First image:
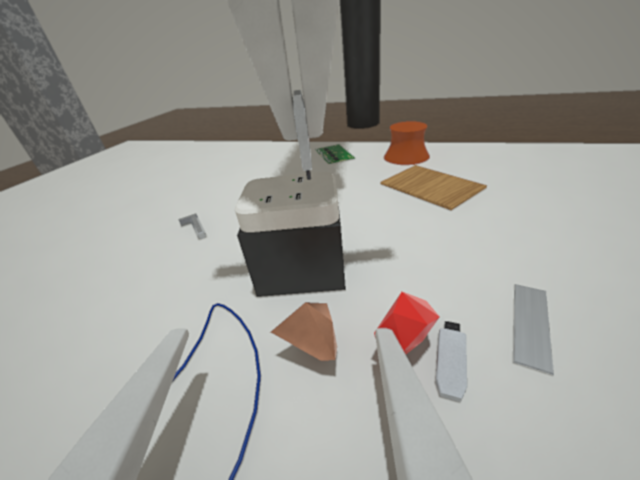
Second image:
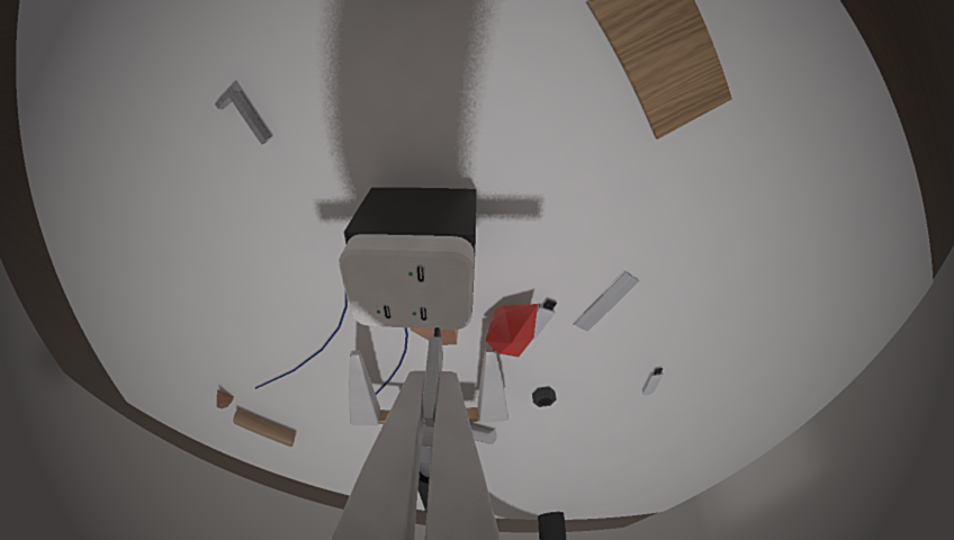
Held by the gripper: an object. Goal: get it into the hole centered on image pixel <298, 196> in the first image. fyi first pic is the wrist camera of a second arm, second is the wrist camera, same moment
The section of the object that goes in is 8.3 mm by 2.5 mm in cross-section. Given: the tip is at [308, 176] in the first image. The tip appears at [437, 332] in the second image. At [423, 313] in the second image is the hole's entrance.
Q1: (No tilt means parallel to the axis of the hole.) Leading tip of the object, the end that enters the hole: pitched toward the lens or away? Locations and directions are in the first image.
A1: Away
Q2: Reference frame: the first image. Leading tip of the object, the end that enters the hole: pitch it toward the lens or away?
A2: Toward the lens
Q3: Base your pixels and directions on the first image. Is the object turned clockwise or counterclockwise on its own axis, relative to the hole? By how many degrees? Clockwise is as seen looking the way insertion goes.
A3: counterclockwise, 2°
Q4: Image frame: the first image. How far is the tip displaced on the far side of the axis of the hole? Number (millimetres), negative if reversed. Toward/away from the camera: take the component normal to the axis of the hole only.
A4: -1
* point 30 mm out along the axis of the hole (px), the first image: [289, 143]
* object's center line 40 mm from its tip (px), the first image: [297, 98]
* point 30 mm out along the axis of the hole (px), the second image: [415, 365]
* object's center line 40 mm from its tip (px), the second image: [430, 416]
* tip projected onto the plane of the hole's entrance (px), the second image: [439, 314]
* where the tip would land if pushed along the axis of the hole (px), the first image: [311, 195]
